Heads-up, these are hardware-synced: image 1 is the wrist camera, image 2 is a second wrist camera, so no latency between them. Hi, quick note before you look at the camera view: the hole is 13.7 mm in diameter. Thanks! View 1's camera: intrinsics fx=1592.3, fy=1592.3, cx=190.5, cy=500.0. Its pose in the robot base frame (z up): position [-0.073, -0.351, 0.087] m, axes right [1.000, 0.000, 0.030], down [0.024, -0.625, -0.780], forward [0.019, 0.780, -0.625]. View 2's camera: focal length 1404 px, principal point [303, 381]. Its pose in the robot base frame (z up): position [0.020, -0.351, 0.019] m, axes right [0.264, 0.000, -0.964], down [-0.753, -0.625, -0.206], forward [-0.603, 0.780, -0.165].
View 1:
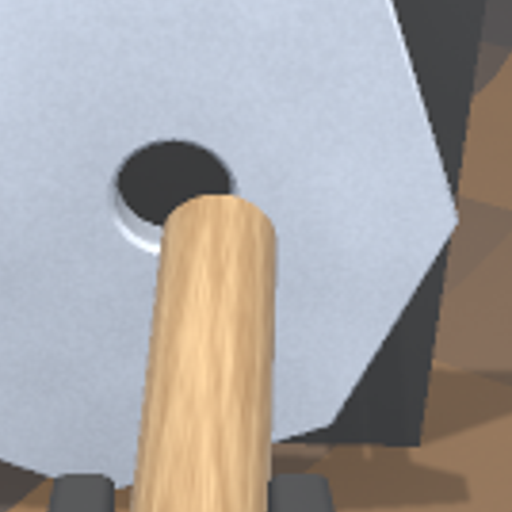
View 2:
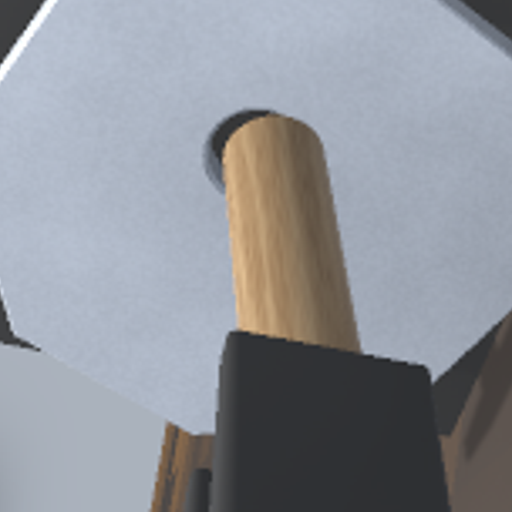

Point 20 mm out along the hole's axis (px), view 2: [255, 239]

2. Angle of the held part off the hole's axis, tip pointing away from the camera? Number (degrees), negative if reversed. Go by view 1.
-6

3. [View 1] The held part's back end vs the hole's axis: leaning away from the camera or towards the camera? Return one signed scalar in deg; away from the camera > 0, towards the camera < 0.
6
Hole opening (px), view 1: [173, 198]
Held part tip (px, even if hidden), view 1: [219, 235]

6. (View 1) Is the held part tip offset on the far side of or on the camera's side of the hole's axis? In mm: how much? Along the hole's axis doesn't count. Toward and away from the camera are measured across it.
0.8 mm to the far side

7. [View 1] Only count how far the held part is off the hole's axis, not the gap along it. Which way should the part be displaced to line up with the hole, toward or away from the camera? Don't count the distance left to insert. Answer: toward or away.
toward
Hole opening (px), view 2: [259, 158]

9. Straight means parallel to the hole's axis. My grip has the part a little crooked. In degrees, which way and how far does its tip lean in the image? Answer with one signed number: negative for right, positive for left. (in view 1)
-3°

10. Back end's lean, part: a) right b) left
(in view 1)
b
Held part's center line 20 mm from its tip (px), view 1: [211, 349]
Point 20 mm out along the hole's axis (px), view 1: [171, 289]
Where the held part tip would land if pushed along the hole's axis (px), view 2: [274, 126]
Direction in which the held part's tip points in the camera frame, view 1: [0.05, -0.71, 0.71]
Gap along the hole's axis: 7.1 mm
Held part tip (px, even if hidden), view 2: [273, 152]
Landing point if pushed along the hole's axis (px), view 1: [218, 205]
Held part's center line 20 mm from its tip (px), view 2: [286, 248]
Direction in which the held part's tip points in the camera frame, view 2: [-0.09, -0.68, 0.73]
